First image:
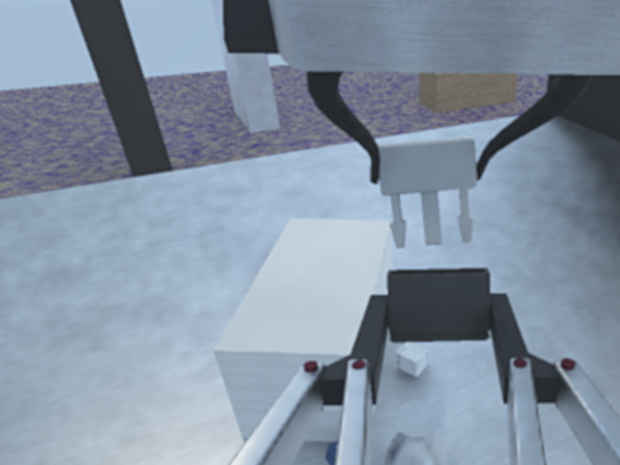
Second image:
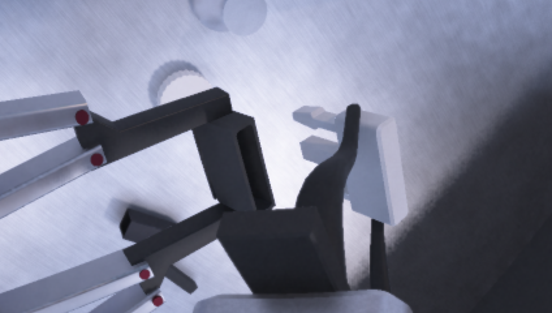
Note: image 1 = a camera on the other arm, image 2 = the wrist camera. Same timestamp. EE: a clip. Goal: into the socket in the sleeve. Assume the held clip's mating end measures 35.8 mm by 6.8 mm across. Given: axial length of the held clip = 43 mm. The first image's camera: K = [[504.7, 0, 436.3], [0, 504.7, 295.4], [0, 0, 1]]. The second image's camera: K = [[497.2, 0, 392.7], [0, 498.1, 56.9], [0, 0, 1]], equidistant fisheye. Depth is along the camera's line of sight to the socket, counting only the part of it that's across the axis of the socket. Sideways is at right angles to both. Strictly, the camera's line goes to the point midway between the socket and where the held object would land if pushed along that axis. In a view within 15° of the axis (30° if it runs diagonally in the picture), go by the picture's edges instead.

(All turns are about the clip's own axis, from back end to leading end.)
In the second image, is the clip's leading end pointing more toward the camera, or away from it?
away
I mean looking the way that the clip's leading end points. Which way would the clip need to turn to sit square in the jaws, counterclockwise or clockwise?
counterclockwise
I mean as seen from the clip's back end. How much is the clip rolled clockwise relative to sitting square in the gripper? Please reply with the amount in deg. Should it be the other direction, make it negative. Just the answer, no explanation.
10
